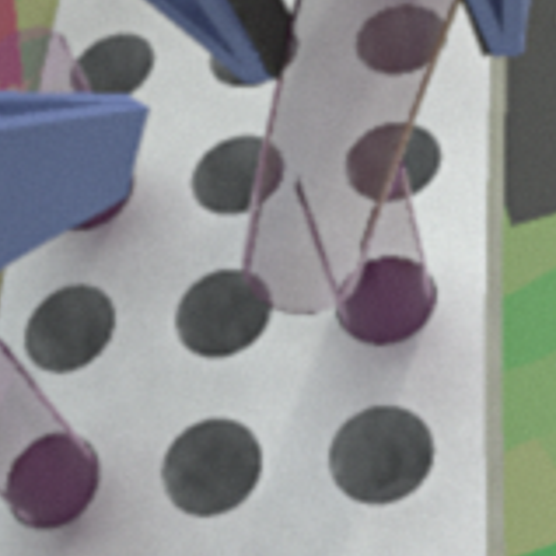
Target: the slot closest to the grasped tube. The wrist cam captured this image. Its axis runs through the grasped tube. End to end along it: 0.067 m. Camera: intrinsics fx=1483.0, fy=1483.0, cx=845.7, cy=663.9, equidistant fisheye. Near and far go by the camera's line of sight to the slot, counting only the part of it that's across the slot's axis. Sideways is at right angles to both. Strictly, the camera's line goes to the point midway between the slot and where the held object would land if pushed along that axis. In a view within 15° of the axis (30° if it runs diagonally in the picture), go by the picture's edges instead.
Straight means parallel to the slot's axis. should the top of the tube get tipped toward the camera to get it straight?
no

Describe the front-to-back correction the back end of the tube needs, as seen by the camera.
Leaning away from the camera

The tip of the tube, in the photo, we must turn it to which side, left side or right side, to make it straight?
right

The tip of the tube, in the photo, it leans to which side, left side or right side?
left

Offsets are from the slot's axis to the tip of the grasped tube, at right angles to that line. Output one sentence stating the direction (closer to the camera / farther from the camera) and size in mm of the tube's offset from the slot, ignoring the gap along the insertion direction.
The tube is 7.3 mm farther from the camera.

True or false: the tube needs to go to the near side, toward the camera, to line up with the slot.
True

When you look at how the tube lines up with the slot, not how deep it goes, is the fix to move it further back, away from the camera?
No
